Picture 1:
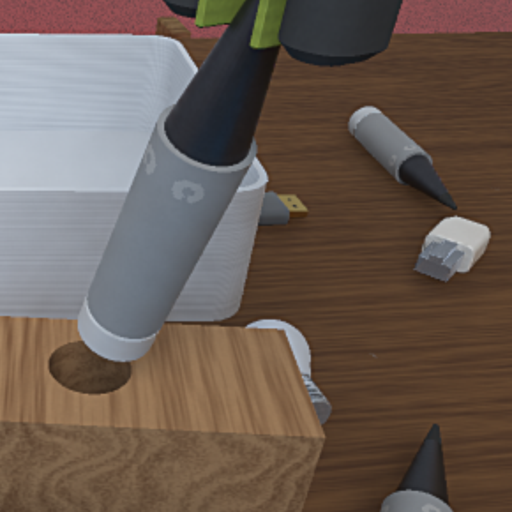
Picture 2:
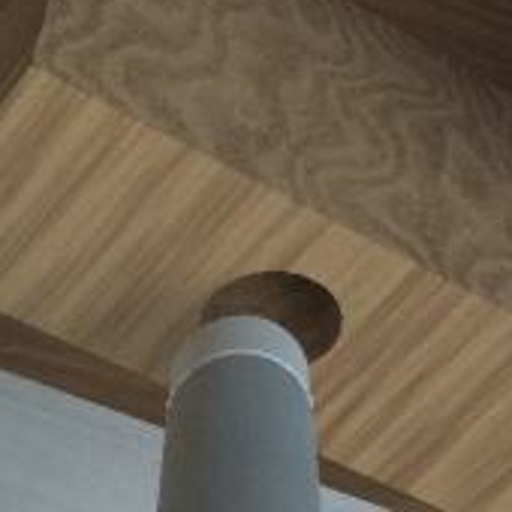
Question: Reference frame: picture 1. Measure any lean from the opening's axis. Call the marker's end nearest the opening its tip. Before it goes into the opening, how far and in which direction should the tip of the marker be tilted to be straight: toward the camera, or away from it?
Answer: 16° toward the camera
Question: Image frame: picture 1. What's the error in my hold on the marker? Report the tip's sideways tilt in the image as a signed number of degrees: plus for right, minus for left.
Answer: -11°
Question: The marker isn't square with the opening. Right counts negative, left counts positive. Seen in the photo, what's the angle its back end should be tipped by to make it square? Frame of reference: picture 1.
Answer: 11°
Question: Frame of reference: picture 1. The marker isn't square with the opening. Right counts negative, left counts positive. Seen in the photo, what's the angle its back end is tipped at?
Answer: -11°
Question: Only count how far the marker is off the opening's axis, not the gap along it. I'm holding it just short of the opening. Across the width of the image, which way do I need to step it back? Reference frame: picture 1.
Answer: To the left.
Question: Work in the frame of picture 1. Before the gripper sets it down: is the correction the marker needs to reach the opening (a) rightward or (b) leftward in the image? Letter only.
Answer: b
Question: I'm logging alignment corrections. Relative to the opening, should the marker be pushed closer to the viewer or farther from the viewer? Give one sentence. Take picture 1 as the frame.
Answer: It should be pushed closer to the viewer.
